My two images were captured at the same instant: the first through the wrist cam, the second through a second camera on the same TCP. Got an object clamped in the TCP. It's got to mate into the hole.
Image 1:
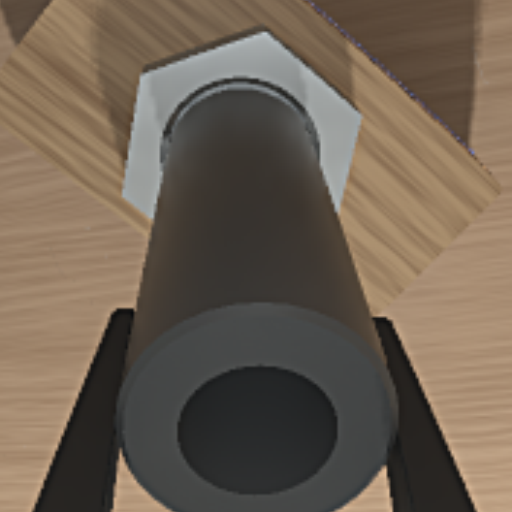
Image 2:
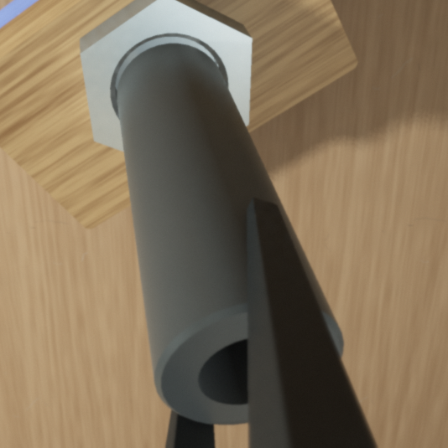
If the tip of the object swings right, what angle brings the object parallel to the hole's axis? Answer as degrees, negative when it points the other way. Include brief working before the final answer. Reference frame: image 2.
Tip at (171, 95)
50 mm back along its center line: (193, 171)
If it were straight, that would be at (193, 171)
The difference has a component of 0.0 px left
At about 3.34 px/mm, that's 0.0 / 3.34 = 0.0 mm
Its back end leans asin(0.0 / 50) = 0° that way
=> 0

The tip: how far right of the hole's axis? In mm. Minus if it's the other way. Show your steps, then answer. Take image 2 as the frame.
Tip at (171, 95), hole at (170, 91)
Gap along the axis ≈ 3.4 mm
Pushed straight in, it lands at (170, 91)
Its miss has a component of 0.0 px left
Scale that way ≈ 2.71 px/mm
Offset = 0.0 / 2.71 = 0.0 mm
=> 0.0

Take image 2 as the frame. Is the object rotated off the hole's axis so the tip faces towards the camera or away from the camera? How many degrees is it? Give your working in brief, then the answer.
Tip at (171, 95)
50 mm back along its center line: (193, 171)
If it were straight, that would be at (193, 171)
The difference has a component of 0.0 px away from the camera
At about 2.73 px/mm, that's 0.0 / 2.73 = 0.0 mm
Its back end leans asin(0.0 / 50) = 0° that way
=> 0°
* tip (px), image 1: (240, 159)
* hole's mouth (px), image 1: (240, 155)
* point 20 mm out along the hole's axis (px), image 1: (241, 179)
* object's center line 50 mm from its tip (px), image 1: (245, 230)
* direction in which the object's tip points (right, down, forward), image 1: [0.01, -0.40, 0.91]
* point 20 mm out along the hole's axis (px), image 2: (177, 117)
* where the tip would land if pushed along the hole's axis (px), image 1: (240, 155)
